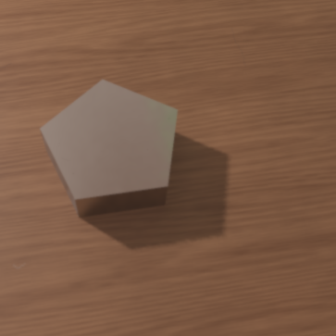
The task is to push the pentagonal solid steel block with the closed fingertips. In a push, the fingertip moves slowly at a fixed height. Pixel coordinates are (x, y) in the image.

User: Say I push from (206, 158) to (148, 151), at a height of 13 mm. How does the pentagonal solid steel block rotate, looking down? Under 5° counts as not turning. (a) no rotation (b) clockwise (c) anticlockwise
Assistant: a

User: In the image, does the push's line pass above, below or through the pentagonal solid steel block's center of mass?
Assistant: Through it

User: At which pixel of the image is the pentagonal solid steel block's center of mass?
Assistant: (113, 149)

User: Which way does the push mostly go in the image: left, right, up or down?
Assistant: left
